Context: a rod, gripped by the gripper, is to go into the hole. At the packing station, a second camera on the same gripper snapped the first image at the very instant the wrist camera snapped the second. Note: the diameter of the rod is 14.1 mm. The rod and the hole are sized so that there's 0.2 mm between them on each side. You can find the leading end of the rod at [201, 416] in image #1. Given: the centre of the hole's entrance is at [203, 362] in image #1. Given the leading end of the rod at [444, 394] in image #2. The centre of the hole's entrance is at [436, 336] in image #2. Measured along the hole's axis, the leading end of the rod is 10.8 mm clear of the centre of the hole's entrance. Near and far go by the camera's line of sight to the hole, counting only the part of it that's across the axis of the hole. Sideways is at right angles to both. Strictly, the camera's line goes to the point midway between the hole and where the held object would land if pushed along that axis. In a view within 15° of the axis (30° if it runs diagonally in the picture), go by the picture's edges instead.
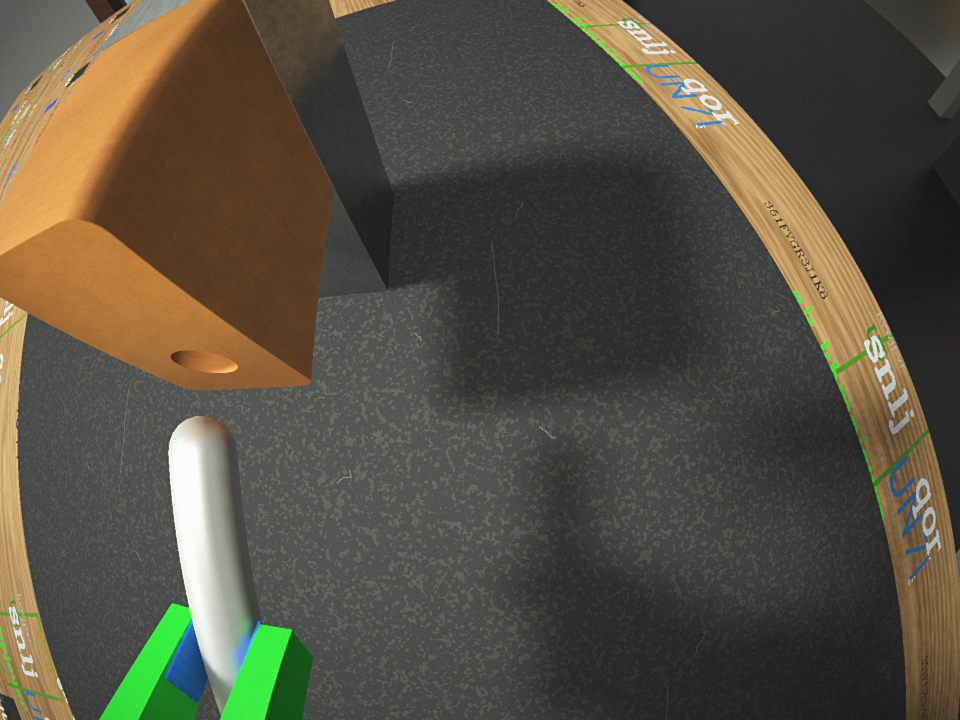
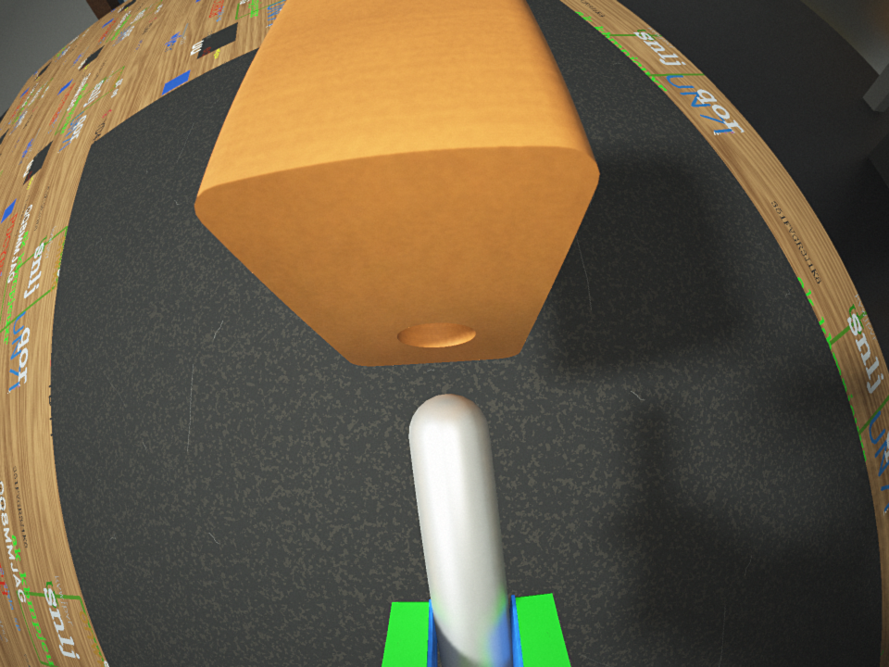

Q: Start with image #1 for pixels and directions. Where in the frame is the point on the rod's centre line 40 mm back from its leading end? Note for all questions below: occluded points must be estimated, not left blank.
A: [227, 620]
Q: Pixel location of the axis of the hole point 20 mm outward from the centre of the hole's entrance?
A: [194, 464]
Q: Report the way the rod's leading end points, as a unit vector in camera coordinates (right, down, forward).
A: [-0.12, -0.97, 0.20]
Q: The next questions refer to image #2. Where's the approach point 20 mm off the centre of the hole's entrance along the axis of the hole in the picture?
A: [441, 447]
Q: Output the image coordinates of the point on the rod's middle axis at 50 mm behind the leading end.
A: [475, 645]
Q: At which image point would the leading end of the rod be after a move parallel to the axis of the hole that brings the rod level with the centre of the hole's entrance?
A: [441, 336]
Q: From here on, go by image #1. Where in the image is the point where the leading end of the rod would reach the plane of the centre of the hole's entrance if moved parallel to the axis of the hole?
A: [207, 362]
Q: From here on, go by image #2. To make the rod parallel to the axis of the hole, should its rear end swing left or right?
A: left
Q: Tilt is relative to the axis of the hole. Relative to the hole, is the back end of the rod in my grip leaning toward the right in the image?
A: Yes
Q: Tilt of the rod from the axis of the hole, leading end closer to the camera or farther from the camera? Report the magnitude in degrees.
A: closer, 6°
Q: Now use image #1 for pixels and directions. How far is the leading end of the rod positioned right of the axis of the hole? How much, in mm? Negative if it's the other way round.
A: 0.8
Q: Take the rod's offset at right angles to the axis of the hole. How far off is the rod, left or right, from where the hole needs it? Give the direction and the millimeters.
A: 0.8 mm right
